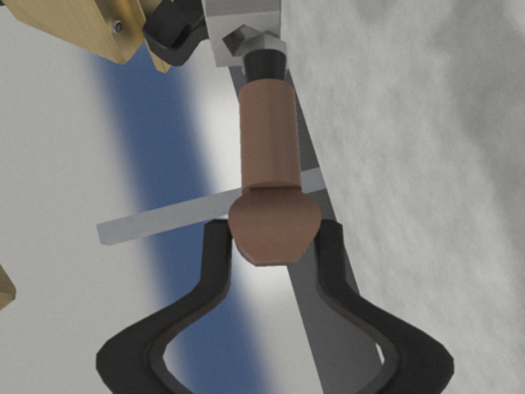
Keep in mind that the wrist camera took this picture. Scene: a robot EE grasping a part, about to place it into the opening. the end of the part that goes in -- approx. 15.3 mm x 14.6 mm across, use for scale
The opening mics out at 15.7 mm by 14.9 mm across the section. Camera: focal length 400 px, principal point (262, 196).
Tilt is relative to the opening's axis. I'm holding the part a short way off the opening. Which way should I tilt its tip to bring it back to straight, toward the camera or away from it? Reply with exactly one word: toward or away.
away

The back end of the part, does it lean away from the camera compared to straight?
Yes

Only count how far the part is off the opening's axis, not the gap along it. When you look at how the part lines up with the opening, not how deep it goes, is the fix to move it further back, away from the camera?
No

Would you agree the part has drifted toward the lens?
No

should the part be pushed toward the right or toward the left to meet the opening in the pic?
toward the left

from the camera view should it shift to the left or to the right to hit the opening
to the left
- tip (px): (263, 47)
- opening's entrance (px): (245, 42)
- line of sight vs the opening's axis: 48°
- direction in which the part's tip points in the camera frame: [-0.04, -0.95, 0.30]
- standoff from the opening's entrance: 1 mm
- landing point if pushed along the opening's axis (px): (263, 45)
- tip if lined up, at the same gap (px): (245, 44)
